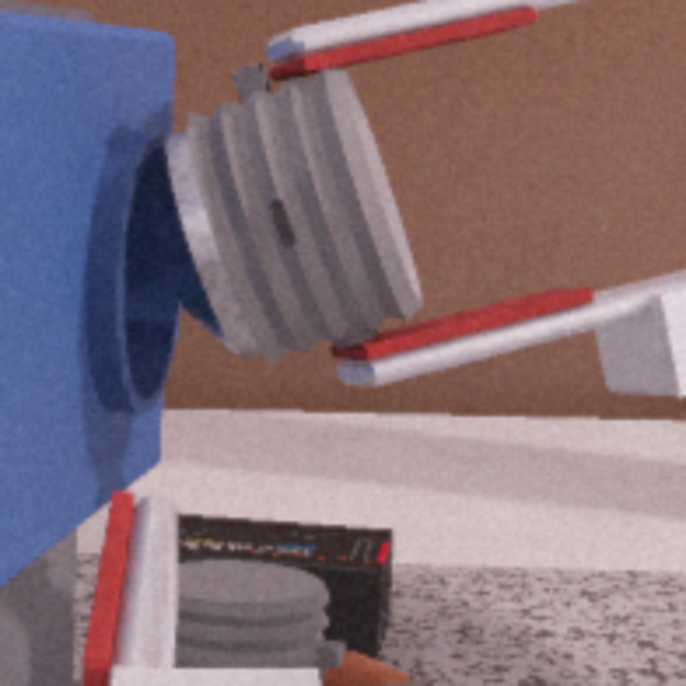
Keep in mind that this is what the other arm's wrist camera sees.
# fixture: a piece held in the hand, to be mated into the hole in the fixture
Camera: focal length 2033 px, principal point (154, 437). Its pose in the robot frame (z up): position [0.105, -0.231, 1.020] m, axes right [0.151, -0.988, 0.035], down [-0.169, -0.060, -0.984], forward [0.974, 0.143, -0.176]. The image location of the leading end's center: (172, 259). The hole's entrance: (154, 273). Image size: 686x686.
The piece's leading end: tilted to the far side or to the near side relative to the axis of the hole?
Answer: near side

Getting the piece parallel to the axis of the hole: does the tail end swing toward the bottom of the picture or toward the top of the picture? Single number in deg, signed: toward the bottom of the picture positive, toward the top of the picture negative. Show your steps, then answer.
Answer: Leading end at (172, 259)
20 mm back along its center line: (316, 210)
If it were straight, that would be at (322, 268)
The difference has a component of 57.1 px toward the top of the picture
At about 7.74 px/mm, that's 57.1 / 7.74 = 7.4 mm
Its tail end leans asin(7.4 / 20) = 22° that way, so its leading end points toward the bottom of the picture
Final answer: +22

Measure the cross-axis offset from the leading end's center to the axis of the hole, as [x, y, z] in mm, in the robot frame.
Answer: [4.1, -0.3, -2.4]

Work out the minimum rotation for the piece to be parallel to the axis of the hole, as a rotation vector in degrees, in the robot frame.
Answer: [21, -2, -4]

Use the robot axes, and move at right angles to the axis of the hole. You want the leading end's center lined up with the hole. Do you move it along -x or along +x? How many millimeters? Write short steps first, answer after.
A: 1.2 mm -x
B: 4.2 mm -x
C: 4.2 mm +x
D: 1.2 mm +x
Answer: Move toward the bottom of the picture ≈ 2.0 mm, along [-0.09, 0.01, -1.00]
Move to the far side ≈ 4.4 mm, along [0.99, -0.08, -0.09]
x: 2.0 × -0.09 + 4.4 × 0.99 = 4.2 mm
Final answer: C

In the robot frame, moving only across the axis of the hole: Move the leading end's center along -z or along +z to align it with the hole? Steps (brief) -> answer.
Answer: Move toward the bottom of the picture ≈ 2.0 mm, along [-0.09, 0.01, -1.00]
Move to the far side ≈ 4.4 mm, along [0.99, -0.08, -0.09]
z: 2.0 × -1.0 + 4.4 × -0.09 = -2.4 mm
Final answer: -z

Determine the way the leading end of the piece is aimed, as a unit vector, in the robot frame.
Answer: [0.00, 0.93, -0.36]

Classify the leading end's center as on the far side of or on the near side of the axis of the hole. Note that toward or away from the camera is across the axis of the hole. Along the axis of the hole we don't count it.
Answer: near side

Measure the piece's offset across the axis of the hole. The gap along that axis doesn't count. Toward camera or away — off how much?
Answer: 4.4 mm toward the camera.

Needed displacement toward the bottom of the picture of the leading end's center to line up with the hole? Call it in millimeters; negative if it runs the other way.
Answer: +2.0

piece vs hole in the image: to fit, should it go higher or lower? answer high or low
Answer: low
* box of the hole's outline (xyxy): [123, 147, 182, 399]
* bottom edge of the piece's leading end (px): (190, 314)
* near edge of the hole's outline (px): (124, 272)
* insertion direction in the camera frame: [-0.97, -0.07, 0.22]
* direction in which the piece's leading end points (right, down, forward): [-0.93, 0.30, 0.20]
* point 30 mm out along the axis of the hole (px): (377, 286)
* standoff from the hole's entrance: 3.3 mm
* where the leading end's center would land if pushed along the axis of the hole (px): (148, 258)
